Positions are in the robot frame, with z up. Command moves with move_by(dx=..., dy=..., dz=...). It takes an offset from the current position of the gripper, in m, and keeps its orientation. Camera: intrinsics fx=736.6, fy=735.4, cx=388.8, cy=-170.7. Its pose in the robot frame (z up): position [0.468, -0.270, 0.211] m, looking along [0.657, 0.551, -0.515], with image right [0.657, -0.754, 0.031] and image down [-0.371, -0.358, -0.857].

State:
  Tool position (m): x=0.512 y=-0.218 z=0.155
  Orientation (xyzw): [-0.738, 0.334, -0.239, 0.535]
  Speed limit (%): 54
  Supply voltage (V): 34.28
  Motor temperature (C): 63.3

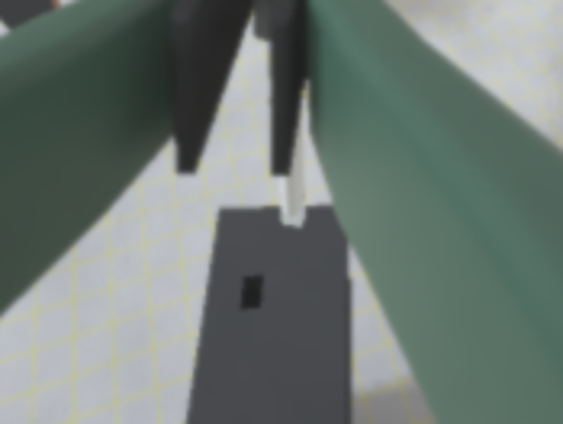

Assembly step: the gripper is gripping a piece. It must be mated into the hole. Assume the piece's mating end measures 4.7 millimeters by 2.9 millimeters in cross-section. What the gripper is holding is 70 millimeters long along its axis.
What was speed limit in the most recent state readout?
54%
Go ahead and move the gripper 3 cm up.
move_by(dx=0.000, dy=0.000, dz=0.030)
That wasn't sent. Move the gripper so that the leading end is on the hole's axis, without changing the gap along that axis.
move_by(dx=-0.005, dy=0.005, dz=0.000)
